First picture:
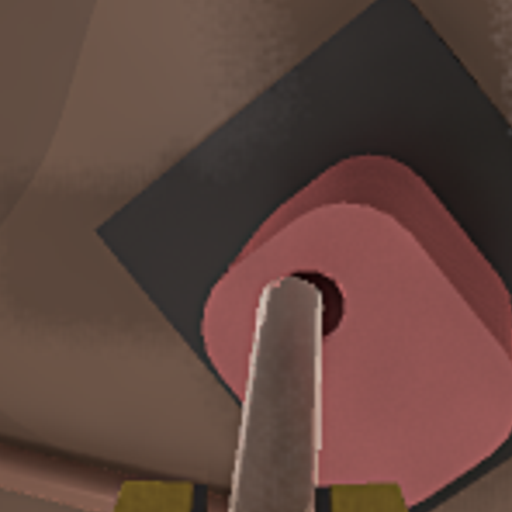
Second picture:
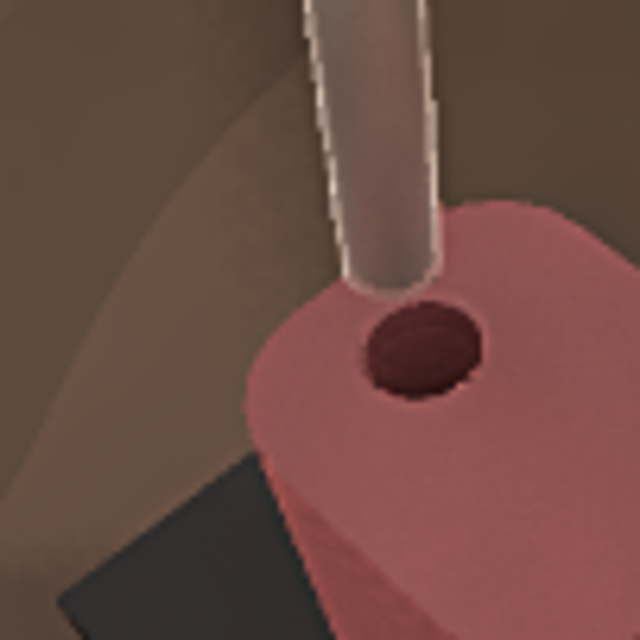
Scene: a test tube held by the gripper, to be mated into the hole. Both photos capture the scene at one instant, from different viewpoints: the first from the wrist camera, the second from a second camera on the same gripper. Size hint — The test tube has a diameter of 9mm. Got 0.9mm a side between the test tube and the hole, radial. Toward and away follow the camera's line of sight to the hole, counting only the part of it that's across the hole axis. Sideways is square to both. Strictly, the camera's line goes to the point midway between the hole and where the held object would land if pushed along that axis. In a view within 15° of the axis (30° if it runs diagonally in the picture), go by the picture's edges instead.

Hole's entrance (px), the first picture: [308, 307]
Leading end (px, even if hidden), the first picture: [291, 302]
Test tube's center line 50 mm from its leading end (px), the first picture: [274, 501]
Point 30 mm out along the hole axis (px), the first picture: [275, 377]
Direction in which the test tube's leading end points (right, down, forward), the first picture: [0.05, -0.27, 0.96]
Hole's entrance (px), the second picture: [422, 344]
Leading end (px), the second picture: [391, 263]
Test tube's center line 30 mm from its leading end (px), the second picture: [371, 68]
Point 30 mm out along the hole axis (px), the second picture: [362, 132]
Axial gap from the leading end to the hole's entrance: 8.5 mm
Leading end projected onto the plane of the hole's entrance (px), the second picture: [407, 318]
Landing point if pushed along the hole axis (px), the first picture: [299, 286]

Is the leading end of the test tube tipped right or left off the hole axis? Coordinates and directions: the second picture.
Left

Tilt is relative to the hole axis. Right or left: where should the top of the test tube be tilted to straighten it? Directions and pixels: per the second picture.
left

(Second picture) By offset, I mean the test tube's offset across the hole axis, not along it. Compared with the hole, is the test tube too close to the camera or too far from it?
Too far

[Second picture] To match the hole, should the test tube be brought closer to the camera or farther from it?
Closer

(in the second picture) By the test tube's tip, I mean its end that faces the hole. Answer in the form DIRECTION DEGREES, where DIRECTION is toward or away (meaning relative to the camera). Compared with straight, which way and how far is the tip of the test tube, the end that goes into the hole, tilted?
away 9

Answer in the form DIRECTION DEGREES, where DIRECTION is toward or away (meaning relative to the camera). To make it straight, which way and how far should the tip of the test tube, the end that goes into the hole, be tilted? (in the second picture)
toward 9

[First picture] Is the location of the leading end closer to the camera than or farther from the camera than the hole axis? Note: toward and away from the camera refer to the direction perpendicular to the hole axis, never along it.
Closer
